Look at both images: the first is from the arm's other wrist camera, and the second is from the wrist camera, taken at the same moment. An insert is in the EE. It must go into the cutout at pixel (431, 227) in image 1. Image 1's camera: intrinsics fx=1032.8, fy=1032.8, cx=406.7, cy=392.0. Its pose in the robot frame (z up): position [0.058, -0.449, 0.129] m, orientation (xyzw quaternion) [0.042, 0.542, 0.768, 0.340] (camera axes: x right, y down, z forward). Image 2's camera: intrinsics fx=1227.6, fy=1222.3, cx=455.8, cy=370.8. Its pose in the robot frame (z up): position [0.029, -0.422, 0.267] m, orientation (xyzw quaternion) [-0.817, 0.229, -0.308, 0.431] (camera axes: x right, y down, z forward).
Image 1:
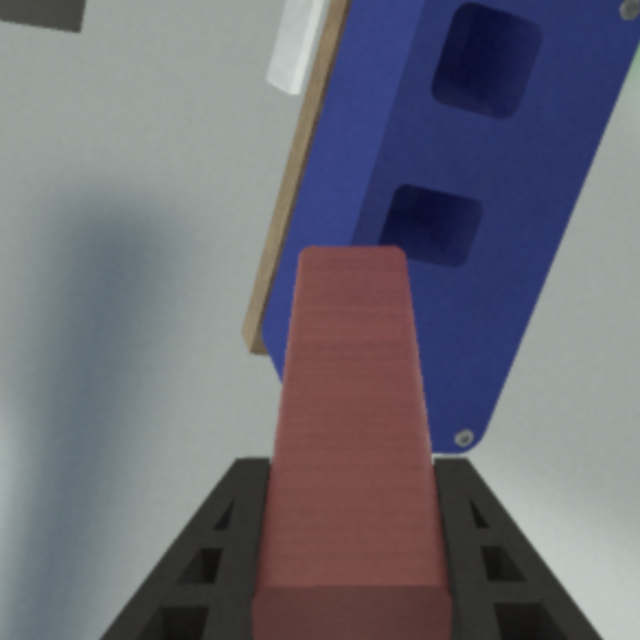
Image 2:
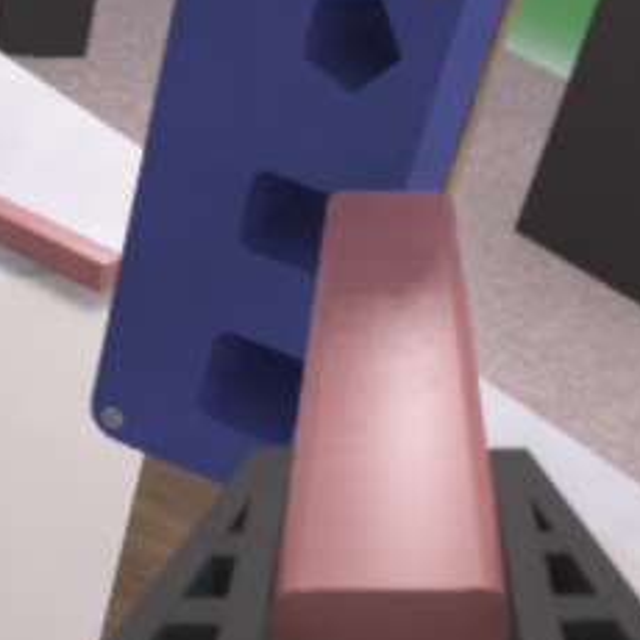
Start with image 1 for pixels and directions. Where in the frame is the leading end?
[352, 283]

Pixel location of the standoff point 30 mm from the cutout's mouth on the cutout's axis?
[485, 287]

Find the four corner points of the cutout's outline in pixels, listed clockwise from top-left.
[397, 181], [487, 202], [463, 270], [374, 252]

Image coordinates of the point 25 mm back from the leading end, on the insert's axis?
[352, 337]

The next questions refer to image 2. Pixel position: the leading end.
[391, 236]

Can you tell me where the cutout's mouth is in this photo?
[298, 226]

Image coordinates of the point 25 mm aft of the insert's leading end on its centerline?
[391, 299]

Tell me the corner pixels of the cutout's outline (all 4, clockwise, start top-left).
[255, 165], [365, 208], [341, 286], [235, 244]

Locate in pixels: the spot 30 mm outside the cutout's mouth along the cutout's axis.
[233, 281]

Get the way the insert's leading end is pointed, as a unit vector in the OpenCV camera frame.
[-0.05, -0.46, 0.89]

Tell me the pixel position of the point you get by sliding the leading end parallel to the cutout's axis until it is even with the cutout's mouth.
[412, 213]

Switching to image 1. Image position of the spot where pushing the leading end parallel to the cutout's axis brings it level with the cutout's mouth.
[334, 256]

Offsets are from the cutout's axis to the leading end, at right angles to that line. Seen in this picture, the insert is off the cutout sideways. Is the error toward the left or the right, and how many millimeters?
Toward the left, 21 mm

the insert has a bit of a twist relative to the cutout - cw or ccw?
ccw

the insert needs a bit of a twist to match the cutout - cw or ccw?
cw

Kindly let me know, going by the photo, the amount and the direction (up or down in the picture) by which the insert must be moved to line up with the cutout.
Up, 4 mm

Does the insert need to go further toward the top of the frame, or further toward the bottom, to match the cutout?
Further toward the top

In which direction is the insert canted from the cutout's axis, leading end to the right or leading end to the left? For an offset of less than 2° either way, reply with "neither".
right

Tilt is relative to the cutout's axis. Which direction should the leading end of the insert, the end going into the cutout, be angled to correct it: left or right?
left

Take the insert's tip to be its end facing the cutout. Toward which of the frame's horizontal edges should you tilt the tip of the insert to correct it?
Toward the top edge
